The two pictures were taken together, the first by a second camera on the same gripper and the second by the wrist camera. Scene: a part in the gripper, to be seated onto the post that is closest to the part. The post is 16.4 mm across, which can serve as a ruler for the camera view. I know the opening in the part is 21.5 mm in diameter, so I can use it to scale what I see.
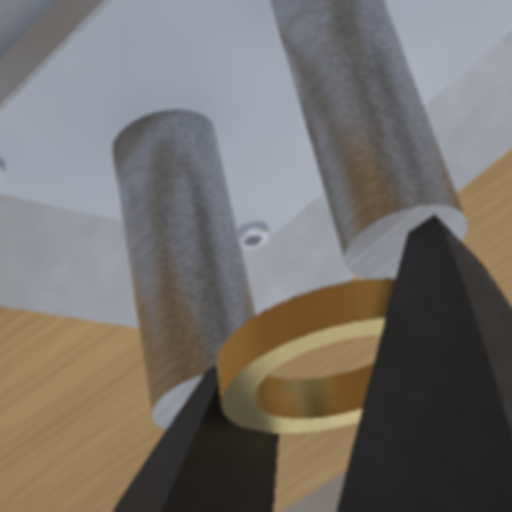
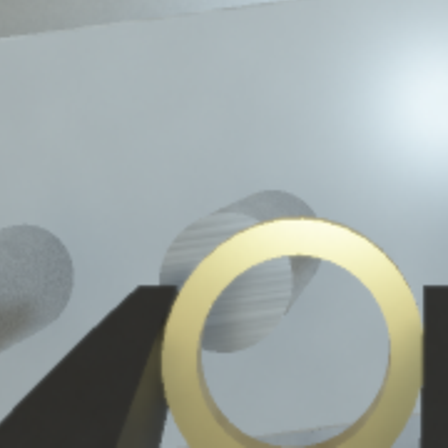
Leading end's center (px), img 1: (337,337)
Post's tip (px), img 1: (406,243)
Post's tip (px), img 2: (225,282)
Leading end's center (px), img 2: (295,346)
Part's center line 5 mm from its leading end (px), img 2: (294,355)
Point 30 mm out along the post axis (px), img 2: (177,321)
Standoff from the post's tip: 9 mm
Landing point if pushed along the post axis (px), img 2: (303,333)
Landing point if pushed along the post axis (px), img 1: (320,272)

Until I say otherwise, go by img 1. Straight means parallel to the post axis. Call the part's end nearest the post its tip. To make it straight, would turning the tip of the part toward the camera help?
No

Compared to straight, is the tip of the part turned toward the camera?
Yes

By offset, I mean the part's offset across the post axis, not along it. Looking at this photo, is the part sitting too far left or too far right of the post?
It's sitting too far left.

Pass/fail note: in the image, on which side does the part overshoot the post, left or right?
Left

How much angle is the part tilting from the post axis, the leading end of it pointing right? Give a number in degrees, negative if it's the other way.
4

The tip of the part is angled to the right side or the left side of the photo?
It is angled to the right side.
